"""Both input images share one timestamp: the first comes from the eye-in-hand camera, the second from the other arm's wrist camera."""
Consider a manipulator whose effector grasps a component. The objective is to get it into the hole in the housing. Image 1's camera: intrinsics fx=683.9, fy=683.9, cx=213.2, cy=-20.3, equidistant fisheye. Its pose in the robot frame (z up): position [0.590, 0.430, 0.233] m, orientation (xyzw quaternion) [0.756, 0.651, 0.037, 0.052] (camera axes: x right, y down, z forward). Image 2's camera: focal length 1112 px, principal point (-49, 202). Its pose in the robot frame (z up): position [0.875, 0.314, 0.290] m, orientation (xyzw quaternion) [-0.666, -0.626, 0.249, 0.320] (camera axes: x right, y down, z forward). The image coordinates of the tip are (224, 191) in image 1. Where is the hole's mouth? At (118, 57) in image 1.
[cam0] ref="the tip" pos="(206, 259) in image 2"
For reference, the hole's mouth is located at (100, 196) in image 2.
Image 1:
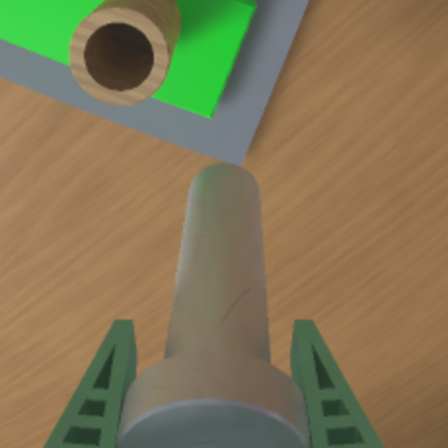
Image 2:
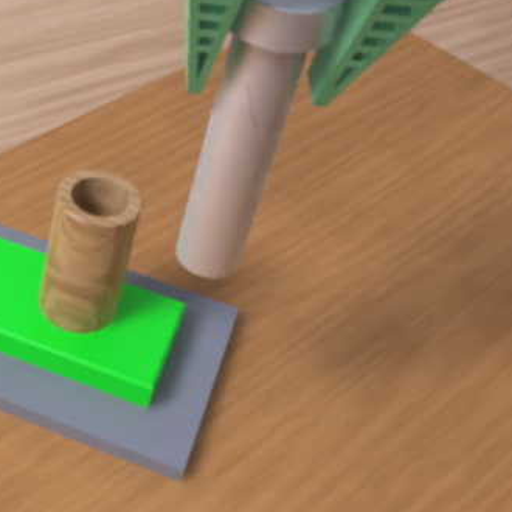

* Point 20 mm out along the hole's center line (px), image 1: (105, 78)
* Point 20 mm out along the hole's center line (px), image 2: (110, 146)
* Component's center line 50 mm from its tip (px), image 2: (247, 120)
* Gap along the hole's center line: 8.8 mm
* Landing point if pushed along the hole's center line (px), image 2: (199, 281)
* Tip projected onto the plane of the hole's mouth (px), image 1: (224, 177)
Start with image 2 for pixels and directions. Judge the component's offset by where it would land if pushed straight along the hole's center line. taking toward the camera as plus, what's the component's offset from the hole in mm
+25.3 mm
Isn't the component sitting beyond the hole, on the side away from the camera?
No
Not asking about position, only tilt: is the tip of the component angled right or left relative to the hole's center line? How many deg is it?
Right, 1 degree
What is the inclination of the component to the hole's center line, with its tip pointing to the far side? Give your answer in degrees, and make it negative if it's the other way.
1
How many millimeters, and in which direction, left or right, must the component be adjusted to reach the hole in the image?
34.1 mm, left
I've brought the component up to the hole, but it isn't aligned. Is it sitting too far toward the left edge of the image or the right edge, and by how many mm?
The right edge, 34.1 mm
